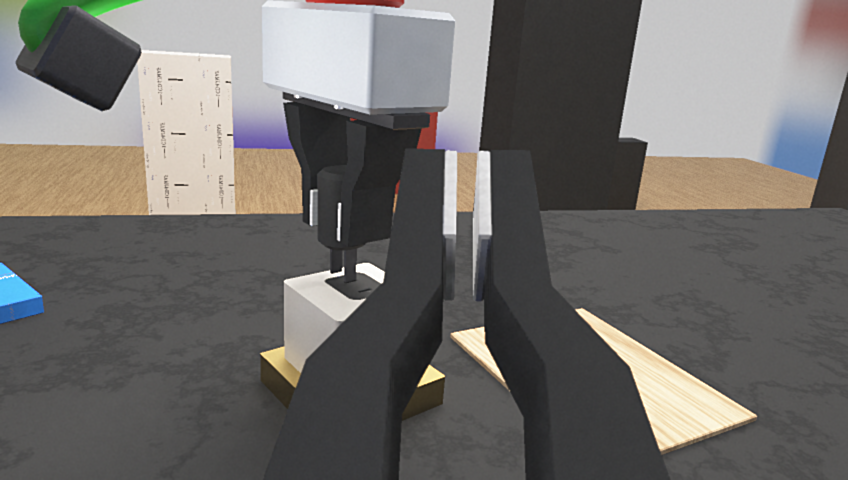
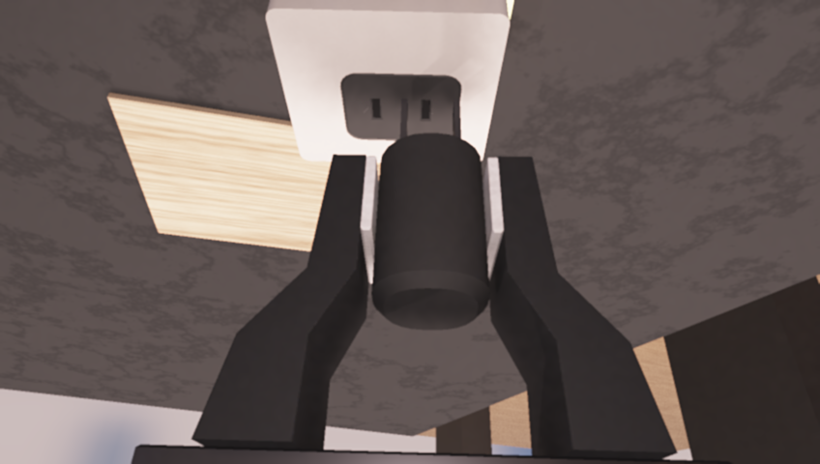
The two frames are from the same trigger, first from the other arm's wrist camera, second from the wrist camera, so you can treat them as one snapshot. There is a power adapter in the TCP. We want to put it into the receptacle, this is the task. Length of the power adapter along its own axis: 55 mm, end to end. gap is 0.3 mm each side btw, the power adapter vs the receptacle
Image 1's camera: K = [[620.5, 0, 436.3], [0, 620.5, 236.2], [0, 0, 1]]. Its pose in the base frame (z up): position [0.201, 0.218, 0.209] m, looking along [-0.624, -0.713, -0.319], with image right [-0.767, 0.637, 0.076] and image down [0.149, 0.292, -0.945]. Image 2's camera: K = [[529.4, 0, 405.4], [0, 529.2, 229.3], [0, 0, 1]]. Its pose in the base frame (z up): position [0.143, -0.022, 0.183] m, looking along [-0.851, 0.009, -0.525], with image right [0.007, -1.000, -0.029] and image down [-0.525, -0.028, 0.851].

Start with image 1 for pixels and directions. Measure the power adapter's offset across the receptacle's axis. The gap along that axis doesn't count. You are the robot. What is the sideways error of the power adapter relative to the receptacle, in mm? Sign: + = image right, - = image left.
-7.3 mm

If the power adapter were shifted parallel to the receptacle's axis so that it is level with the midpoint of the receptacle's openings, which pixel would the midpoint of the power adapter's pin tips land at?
[342, 281]

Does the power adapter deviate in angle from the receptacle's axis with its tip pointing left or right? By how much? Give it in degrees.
right, 1°

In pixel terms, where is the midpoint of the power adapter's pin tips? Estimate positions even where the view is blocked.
[342, 276]

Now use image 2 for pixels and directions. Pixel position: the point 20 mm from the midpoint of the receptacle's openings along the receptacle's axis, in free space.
[398, 171]

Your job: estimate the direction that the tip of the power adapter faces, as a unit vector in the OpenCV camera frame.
[0.03, -0.84, 0.54]

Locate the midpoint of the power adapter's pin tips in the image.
[430, 107]

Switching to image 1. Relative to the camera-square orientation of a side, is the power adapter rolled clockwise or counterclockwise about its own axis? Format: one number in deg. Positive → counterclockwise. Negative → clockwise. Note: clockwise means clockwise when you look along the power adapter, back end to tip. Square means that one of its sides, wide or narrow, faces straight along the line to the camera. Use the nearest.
33

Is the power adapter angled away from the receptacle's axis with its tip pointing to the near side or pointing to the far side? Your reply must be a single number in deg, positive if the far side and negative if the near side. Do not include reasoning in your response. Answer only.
0

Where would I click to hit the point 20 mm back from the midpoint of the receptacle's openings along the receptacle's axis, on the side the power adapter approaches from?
[359, 247]

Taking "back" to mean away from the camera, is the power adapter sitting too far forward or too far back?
too far back

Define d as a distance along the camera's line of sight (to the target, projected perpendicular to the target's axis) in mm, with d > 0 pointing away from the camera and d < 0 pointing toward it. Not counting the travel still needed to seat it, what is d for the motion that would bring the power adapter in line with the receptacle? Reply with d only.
-4.1

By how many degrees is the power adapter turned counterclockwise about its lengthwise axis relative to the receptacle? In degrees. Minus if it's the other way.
1

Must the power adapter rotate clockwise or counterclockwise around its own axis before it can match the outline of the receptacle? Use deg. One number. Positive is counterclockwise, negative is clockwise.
-1

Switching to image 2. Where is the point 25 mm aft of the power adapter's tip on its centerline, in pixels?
[430, 188]

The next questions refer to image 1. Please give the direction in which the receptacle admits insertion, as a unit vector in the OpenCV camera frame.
[-0.08, 0.94, 0.32]

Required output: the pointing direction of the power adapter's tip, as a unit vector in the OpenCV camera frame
[-0.06, 0.94, 0.32]

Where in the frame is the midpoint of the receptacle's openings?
[357, 285]

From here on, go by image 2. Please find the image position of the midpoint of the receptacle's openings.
[401, 110]

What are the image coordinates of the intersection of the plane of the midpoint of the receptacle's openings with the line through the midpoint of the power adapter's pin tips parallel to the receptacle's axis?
[430, 99]

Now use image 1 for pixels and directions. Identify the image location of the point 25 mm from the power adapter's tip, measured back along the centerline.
[343, 229]
